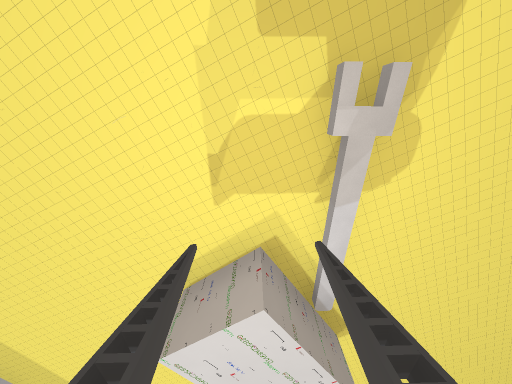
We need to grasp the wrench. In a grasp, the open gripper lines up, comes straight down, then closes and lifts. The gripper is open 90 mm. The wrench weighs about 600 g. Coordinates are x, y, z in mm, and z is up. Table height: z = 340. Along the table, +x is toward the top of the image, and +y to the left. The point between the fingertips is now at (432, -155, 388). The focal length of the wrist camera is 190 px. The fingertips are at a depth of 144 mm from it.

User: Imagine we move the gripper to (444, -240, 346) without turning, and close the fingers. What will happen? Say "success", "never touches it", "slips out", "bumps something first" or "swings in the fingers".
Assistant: success
